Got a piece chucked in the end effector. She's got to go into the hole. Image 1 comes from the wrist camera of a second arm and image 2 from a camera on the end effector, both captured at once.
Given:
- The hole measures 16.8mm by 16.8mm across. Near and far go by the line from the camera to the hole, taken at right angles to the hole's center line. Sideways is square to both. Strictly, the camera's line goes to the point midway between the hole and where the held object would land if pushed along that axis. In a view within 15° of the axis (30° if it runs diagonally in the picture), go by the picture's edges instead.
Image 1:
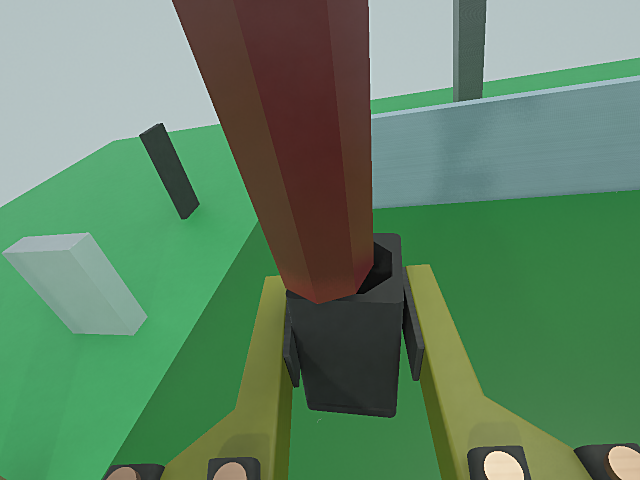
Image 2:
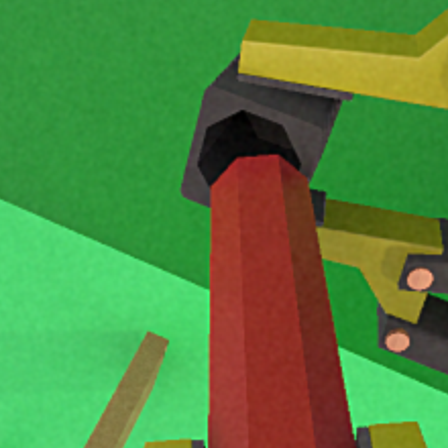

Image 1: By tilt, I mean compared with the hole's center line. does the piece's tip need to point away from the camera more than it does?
no

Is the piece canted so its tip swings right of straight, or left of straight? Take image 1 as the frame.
Right

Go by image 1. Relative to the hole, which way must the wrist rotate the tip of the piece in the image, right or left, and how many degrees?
Left, 3 degrees

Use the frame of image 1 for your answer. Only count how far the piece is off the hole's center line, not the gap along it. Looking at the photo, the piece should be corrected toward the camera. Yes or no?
No

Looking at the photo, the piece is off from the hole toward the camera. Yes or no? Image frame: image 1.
Yes
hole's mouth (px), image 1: (347, 262)
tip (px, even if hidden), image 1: (325, 264)
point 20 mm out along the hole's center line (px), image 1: (342, 165)
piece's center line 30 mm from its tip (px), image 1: (296, 118)
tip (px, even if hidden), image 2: (260, 197)
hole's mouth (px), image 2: (248, 164)
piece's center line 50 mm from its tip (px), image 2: (277, 410)
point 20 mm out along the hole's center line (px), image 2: (215, 216)
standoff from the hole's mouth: 2.6 mm
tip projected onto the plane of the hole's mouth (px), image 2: (263, 191)
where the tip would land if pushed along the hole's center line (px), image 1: (327, 275)

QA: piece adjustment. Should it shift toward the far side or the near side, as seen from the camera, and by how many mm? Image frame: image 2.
Near side, 2.6 mm

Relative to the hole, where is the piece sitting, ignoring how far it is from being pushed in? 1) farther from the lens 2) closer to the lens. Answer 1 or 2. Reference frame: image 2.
1
